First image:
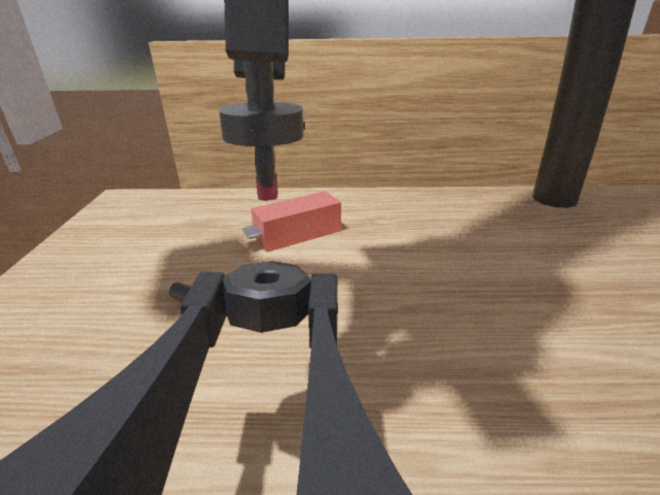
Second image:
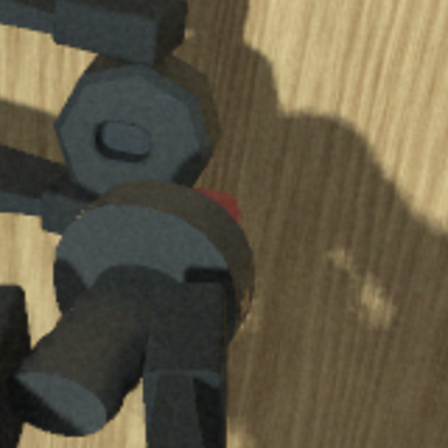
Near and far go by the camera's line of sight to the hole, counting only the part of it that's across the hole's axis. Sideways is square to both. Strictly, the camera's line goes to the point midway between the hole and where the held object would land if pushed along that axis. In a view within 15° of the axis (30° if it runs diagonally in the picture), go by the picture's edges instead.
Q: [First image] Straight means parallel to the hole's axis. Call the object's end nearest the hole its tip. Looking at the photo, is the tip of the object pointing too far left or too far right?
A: It's pointing too far right.
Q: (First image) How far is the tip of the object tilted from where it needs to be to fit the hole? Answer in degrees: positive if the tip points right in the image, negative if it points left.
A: +2°
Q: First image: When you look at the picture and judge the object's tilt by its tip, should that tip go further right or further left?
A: The tip should go further left.
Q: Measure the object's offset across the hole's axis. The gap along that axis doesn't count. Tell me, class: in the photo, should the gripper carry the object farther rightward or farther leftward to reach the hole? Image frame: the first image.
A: It should carry it farther leftward.
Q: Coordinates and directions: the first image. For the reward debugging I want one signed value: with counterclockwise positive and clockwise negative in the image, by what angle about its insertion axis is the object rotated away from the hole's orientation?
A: 6°
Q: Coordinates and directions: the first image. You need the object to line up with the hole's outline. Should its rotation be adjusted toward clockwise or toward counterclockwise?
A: It should be adjusted toward clockwise.
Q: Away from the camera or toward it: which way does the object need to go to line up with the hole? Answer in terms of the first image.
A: toward
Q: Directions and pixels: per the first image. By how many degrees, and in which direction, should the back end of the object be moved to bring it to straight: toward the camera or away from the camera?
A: 9°, away from the camera
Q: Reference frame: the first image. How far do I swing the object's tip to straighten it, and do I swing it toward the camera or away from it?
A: 9°, toward the camera
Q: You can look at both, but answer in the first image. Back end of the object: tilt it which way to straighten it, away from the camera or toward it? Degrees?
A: Away from the camera, 9°
